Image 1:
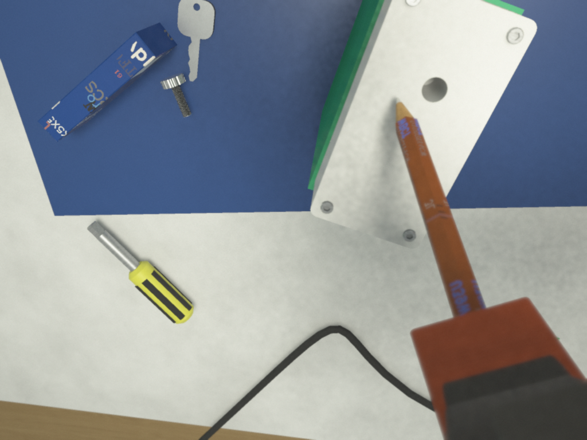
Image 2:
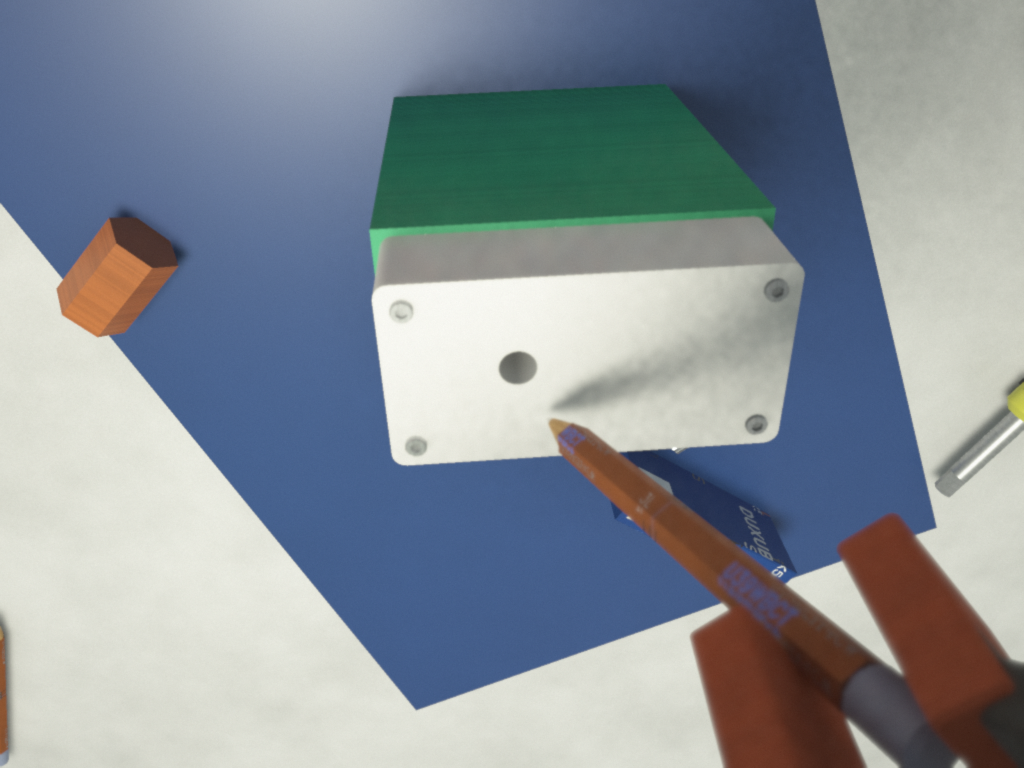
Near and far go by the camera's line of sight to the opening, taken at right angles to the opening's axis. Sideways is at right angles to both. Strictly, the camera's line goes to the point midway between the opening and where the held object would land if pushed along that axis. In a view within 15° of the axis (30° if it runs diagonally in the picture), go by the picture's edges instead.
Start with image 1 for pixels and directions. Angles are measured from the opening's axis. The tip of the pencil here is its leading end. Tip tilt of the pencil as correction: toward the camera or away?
As correction, the tip should be tilted 21° away from the camera.
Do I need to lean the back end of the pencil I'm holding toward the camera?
Yes.
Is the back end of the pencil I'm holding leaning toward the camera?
No.
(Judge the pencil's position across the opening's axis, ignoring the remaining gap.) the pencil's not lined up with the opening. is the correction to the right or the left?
to the right
